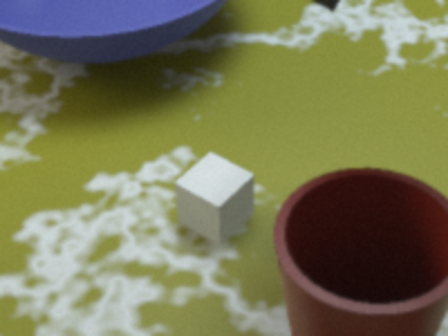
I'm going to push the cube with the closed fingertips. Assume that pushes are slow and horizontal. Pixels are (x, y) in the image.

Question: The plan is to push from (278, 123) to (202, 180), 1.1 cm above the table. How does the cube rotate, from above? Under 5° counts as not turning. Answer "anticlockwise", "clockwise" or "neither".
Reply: anticlockwise
